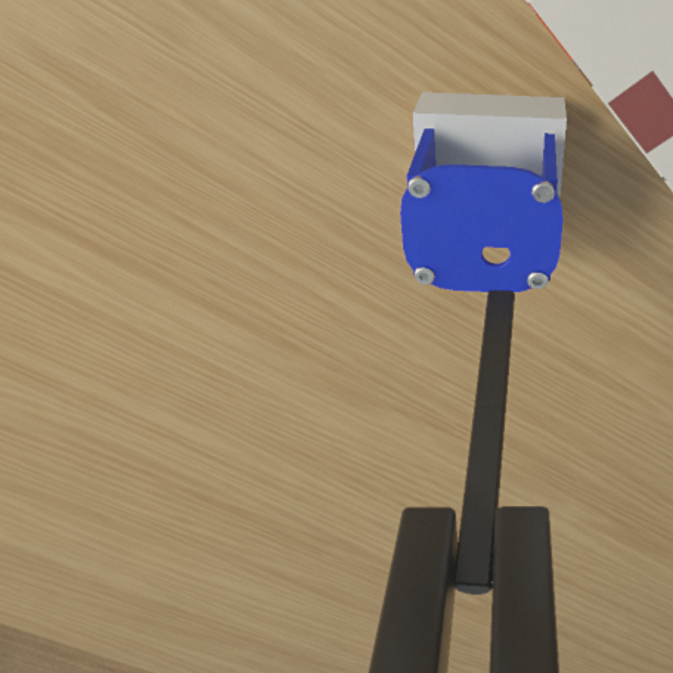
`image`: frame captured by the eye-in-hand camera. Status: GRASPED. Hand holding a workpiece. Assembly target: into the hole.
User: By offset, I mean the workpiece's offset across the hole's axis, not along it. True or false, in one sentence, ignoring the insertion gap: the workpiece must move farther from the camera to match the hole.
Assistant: False, it must not move farther from the camera.

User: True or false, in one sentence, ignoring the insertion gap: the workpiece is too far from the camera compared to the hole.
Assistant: True, it is too far from the camera.

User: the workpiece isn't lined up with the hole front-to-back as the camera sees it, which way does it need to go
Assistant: forward, toward the camera

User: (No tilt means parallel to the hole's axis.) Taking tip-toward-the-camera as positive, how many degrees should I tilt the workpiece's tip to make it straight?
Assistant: -12 degrees

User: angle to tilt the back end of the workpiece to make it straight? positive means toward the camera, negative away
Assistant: +12°

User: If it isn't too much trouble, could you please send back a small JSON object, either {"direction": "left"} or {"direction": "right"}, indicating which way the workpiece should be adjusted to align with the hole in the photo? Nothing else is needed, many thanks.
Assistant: {"direction": "left"}
